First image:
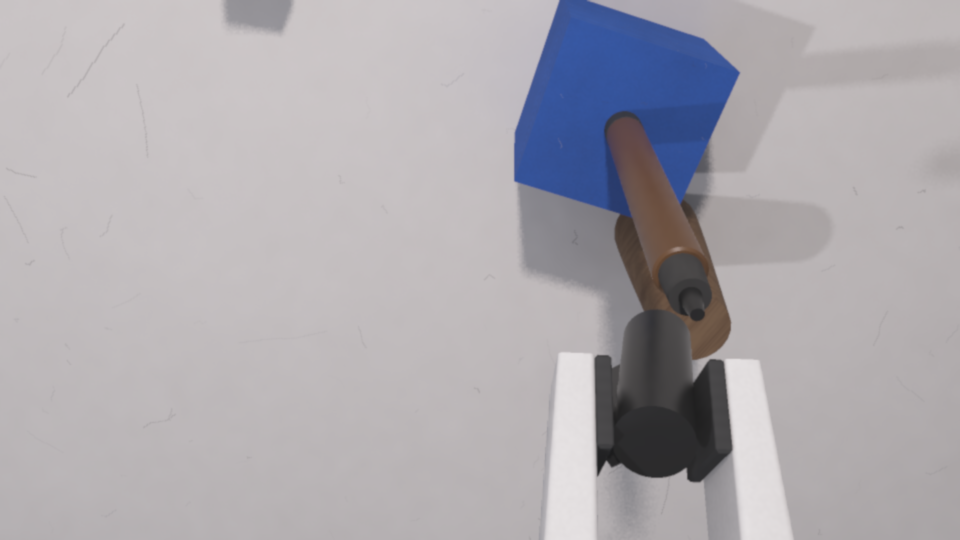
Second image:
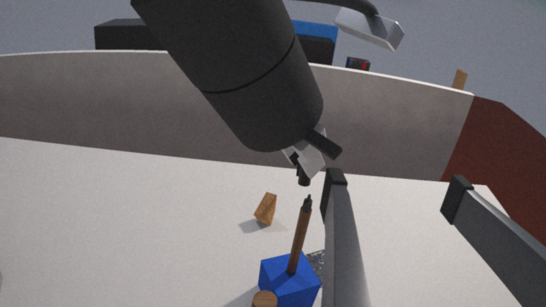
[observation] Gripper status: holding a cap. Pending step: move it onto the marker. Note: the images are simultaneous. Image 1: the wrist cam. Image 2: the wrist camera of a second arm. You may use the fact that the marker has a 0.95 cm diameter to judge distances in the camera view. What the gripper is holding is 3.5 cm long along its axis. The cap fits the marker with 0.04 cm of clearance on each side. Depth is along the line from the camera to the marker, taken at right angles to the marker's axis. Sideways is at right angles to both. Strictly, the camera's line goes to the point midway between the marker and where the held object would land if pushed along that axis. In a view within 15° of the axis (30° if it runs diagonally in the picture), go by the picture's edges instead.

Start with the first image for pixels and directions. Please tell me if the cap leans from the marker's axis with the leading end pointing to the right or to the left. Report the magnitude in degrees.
Right, 7°
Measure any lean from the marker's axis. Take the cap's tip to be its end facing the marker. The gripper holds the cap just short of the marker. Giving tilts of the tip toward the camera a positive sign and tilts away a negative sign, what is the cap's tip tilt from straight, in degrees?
-9°
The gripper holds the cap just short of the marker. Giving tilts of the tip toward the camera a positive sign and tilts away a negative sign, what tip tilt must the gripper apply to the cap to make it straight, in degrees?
+9°
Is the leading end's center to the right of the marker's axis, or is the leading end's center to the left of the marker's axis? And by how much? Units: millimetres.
Left, 8.5 mm
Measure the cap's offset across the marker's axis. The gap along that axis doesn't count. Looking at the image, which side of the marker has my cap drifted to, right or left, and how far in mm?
Left, 8.5 mm
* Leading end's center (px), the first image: [656, 338]
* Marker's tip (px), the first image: [697, 314]
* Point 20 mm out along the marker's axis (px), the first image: [720, 373]
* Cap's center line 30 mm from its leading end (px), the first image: [654, 423]
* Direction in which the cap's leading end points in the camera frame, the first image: [0.22, -0.36, 0.91]
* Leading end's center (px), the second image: [304, 183]
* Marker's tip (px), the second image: [309, 194]
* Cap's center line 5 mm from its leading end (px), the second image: [304, 179]
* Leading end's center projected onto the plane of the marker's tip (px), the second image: [302, 190]
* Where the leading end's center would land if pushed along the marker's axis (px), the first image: [650, 318]
